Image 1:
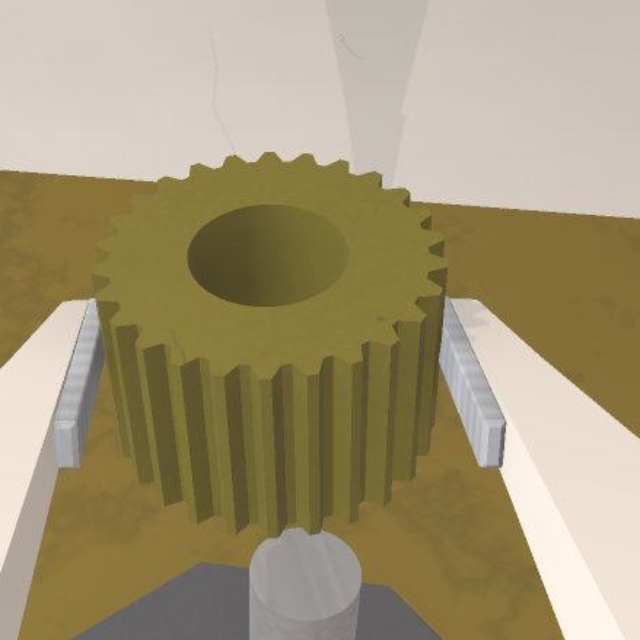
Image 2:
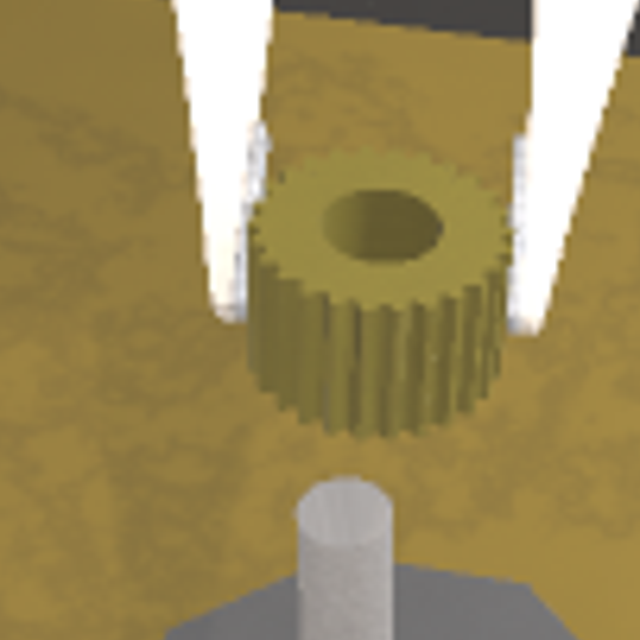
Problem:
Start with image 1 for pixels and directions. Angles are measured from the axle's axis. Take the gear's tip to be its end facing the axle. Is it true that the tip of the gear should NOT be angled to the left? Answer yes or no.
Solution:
no

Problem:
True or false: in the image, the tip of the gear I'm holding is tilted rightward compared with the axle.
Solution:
True

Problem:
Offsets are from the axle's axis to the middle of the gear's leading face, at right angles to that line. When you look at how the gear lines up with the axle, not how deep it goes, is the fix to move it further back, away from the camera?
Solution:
Yes

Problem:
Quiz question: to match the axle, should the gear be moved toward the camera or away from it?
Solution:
Away from it

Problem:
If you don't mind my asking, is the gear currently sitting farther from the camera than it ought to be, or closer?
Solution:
closer

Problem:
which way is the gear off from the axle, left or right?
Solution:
left

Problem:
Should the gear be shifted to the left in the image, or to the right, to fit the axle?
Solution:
It should be shifted to the right.
